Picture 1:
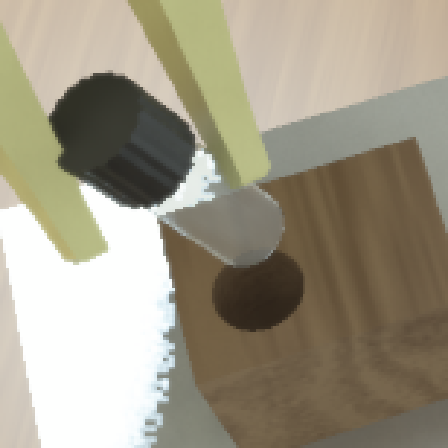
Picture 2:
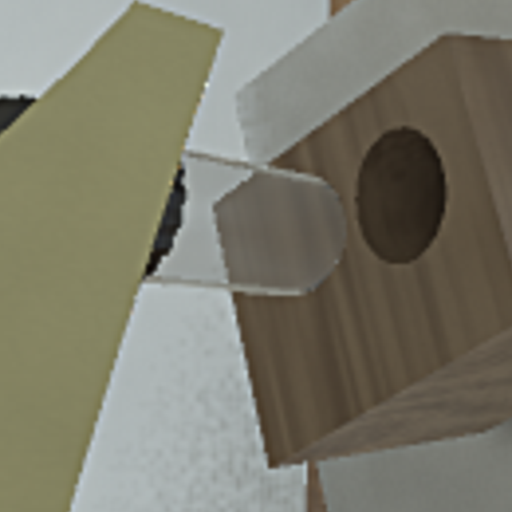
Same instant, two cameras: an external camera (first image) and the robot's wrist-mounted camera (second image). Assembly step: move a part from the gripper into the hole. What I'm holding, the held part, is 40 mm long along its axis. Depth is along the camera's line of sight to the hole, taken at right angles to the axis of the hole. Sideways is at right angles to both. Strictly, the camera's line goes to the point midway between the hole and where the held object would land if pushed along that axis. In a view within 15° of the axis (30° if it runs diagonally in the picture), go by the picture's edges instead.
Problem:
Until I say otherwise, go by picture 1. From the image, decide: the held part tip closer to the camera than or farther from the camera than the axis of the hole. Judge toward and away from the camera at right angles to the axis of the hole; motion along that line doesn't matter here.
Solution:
Farther
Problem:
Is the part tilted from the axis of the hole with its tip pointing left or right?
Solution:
Right
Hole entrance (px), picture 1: x=258, y=289
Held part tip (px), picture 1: x=252, y=232
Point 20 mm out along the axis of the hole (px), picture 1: x=225, y=228
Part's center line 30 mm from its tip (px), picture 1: x=135, y=151
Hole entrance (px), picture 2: x=399, y=195
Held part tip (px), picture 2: x=300, y=235
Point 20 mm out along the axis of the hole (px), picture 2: x=239, y=196
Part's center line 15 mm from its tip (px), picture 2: x=202, y=220
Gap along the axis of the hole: 11.8 mm
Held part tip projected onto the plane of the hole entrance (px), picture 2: x=391, y=232
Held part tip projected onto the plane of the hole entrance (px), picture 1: x=270, y=268
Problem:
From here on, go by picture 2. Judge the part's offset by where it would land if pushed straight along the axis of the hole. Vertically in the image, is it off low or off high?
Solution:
Low
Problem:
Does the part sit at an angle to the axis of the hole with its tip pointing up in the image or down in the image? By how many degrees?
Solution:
Down, 6°
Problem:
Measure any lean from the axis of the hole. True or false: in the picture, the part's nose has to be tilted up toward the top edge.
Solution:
True
